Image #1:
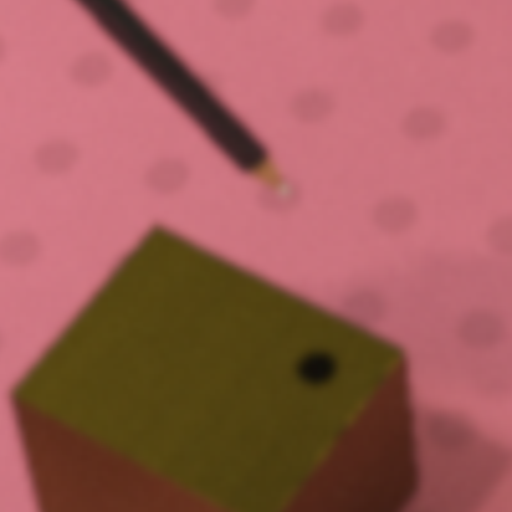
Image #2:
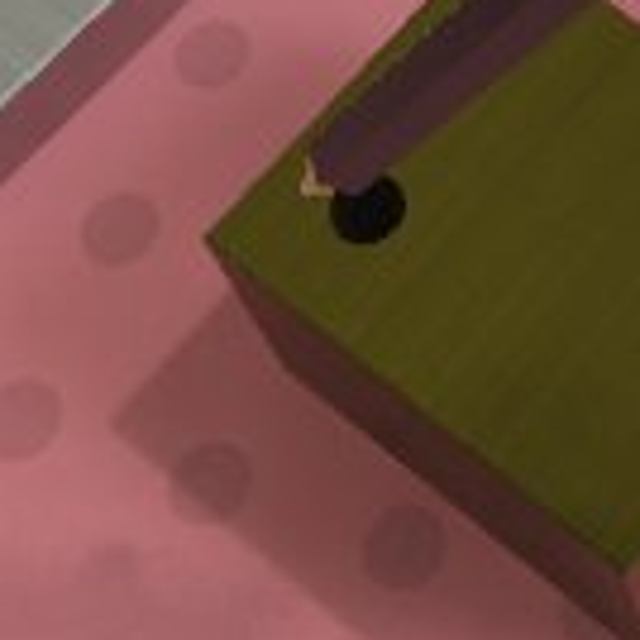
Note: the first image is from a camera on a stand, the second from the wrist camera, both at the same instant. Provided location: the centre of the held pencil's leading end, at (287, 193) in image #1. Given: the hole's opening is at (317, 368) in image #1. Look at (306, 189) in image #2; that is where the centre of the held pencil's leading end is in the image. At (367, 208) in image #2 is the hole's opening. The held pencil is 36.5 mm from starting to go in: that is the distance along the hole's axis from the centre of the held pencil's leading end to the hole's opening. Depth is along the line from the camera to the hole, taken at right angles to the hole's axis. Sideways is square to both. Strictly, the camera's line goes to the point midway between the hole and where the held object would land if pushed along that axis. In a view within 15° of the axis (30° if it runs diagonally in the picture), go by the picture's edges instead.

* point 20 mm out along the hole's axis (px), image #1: (308, 302)
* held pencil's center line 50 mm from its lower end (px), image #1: (125, 25)
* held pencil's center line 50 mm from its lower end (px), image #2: (516, 9)
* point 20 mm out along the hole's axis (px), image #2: (334, 135)
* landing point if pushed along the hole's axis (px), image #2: (371, 318)
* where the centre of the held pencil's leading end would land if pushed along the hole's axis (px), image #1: (304, 317)
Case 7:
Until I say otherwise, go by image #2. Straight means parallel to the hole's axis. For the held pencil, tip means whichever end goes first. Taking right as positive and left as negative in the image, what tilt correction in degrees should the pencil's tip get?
22°
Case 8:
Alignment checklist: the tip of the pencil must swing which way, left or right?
right
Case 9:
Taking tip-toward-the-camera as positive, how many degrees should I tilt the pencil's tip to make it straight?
18 degrees
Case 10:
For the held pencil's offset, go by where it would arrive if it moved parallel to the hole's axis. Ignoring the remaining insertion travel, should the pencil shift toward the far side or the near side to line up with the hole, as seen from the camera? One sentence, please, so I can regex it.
It should shift toward the far side.
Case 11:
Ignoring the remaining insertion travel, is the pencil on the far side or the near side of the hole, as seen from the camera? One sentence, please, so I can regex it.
It is on the near side.
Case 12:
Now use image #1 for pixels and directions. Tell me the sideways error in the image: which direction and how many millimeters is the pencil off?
Left, 1.1 mm
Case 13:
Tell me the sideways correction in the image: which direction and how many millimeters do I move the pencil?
Right, 1.1 mm
